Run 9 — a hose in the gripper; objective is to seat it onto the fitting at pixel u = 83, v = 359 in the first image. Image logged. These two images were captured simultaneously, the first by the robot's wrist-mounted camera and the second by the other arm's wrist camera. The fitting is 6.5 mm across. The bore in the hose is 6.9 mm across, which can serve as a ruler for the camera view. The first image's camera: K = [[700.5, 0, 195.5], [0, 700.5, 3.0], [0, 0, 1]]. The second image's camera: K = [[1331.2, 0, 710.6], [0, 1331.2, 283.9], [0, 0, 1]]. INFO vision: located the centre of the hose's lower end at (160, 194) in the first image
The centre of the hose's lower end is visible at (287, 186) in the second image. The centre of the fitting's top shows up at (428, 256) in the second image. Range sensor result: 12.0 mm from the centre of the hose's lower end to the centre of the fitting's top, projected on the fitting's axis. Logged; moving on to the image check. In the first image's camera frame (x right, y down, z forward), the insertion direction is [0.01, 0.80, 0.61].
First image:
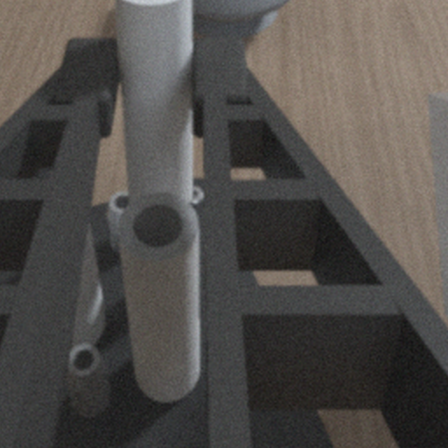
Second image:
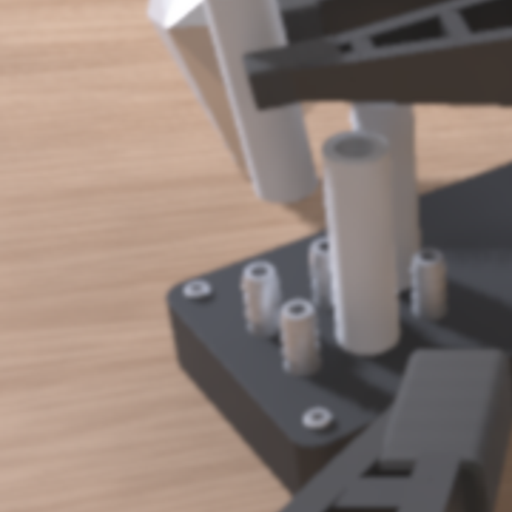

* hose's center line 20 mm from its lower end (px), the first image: (157, 103)
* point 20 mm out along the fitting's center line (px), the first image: (68, 290)
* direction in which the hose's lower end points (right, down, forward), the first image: [0.00, 0.86, 0.51]
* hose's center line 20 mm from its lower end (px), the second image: (263, 92)
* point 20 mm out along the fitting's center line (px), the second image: (425, 166)
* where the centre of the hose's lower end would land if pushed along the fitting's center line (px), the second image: (293, 240)
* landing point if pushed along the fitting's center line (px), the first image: (162, 235)

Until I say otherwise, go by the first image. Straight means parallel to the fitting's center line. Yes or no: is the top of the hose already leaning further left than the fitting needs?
no

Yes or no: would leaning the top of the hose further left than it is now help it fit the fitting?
yes

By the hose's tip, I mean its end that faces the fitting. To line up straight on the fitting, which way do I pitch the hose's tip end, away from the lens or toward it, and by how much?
Away from the lens, 6°

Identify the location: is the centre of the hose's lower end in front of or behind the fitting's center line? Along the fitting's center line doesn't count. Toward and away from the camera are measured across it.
behind

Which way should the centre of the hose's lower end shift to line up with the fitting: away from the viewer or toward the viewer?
toward

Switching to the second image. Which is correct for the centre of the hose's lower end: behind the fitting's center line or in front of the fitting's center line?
behind

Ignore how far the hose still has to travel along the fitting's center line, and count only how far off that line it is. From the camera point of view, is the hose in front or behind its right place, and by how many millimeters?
Behind, 8 mm
